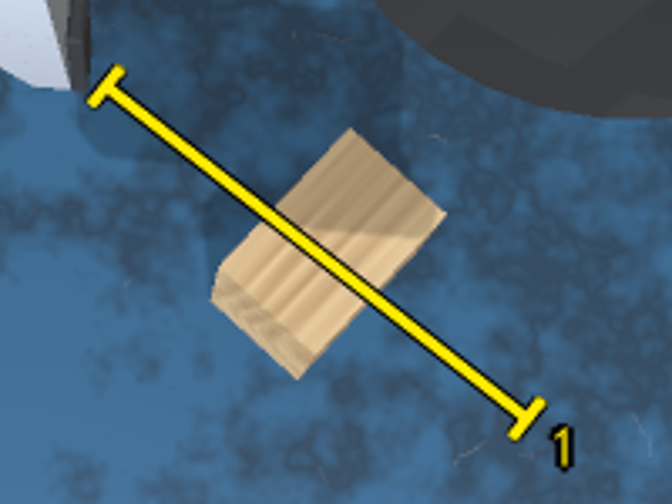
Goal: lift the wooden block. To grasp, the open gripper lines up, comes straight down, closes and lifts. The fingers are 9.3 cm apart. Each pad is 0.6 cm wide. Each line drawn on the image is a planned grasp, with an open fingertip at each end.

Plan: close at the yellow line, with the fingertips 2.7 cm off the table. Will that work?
Yes.
